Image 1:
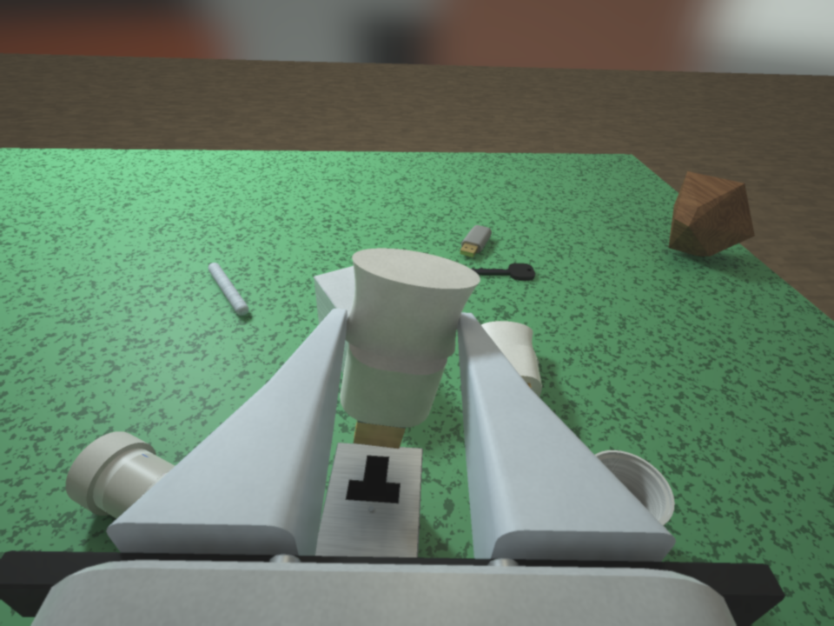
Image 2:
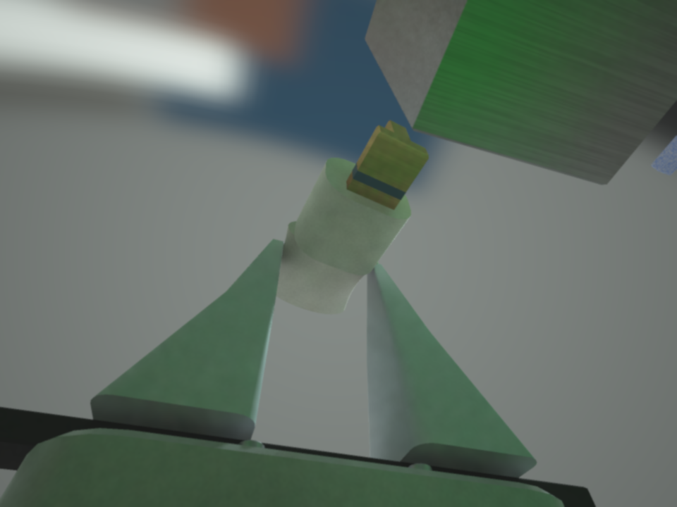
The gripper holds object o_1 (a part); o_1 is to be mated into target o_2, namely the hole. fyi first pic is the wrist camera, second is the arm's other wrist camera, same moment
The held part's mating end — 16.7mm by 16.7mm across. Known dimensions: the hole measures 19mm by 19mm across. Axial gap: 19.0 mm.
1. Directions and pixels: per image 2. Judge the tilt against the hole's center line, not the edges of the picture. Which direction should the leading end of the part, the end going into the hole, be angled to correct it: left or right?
left
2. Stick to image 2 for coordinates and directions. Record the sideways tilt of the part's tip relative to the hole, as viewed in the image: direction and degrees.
Right, 9°
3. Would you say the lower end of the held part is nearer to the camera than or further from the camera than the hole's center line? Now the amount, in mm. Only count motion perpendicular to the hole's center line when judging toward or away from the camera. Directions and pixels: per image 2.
Further, 8.1 mm
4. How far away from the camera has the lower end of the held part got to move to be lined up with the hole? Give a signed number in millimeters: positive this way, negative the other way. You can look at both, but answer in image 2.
-8.1
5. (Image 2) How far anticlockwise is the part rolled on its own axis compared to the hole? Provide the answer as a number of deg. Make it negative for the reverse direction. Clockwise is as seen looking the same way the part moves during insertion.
3
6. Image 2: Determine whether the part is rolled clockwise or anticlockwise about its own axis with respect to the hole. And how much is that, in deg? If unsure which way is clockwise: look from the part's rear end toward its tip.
Anticlockwise, 3 deg
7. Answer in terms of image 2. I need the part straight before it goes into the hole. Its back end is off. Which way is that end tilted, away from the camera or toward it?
Toward the camera.
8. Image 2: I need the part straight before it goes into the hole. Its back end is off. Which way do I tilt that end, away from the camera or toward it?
Away from the camera.
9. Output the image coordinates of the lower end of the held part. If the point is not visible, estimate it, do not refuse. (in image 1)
[377, 428]
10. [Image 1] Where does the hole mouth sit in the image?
[375, 477]
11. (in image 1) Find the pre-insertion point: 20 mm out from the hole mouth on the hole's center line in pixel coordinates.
[374, 446]
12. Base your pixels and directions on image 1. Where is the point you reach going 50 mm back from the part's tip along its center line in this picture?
[402, 328]
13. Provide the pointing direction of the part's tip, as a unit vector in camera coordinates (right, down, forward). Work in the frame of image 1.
[-0.20, 0.76, 0.62]
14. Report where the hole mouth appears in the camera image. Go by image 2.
[437, 75]
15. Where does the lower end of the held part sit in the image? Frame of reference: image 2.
[401, 133]
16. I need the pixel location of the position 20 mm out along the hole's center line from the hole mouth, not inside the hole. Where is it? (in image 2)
[405, 148]
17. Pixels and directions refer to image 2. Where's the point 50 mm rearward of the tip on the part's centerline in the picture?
[329, 253]
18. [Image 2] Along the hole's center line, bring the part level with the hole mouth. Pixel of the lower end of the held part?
[429, 66]
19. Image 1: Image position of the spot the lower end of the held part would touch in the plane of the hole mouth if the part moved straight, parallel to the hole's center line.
[377, 458]
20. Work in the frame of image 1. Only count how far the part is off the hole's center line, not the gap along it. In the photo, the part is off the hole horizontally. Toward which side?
The right side
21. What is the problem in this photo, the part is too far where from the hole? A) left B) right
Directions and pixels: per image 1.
B
